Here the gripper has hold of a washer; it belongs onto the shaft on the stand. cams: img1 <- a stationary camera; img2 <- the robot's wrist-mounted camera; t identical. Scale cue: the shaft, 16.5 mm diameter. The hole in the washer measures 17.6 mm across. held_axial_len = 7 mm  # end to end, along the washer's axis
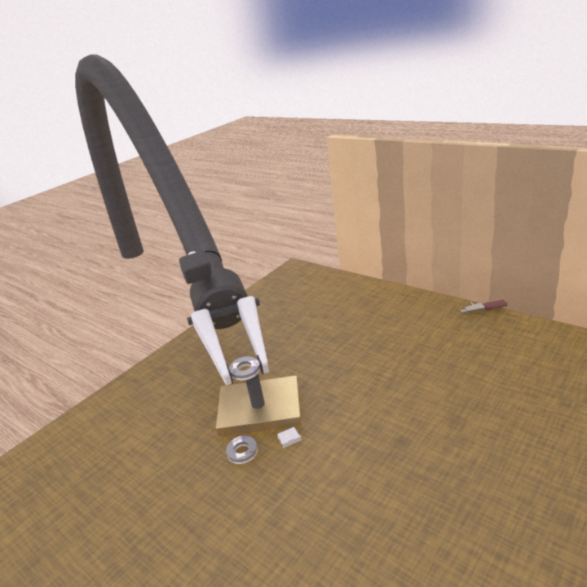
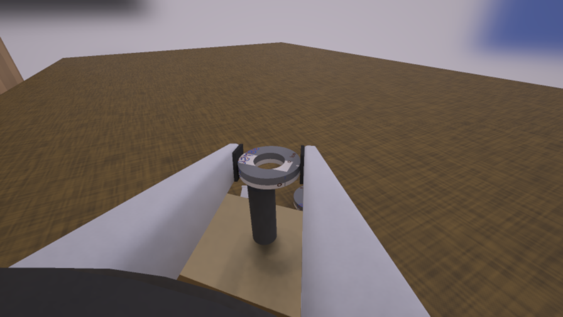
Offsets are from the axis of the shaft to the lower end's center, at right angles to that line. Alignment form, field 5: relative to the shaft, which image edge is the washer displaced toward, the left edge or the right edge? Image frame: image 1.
Left edge
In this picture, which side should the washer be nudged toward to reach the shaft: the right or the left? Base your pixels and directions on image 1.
It should be nudged toward the right.
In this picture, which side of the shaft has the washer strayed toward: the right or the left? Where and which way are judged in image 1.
It has strayed toward the left.
